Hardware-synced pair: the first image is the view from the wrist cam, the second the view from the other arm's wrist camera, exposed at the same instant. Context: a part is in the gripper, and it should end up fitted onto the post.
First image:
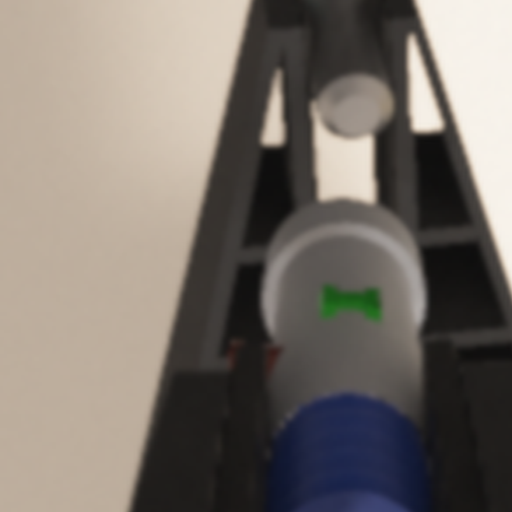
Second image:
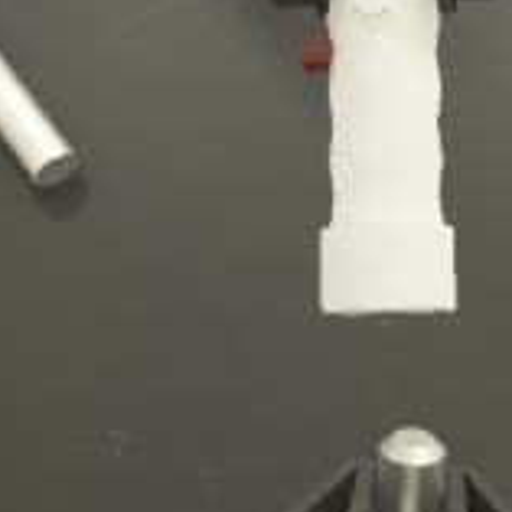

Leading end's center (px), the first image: (343,269)
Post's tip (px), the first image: (356,116)
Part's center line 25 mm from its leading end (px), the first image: (345,361)
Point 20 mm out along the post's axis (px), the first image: (381,227)
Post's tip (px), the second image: (413,437)
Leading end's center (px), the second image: (388,312)
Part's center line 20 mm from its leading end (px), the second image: (385,139)
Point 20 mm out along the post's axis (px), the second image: (423,285)
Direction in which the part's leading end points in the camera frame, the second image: [0.02, 1.00, -0.06]
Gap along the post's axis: 18.4 mm
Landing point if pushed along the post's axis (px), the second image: (380,457)
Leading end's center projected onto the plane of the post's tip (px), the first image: (323,164)
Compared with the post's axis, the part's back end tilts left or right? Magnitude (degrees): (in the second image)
4.6° left
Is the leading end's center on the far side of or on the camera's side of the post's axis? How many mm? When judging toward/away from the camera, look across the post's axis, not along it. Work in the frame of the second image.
5.8 mm to the camera's side
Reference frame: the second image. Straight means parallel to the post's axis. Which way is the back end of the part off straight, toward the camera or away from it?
Away from the camera, by 20.4°.
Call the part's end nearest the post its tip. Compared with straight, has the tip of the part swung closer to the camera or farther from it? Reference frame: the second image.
closer
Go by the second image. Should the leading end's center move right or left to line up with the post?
Right
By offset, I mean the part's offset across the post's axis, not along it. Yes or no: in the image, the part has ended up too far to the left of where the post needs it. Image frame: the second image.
Yes
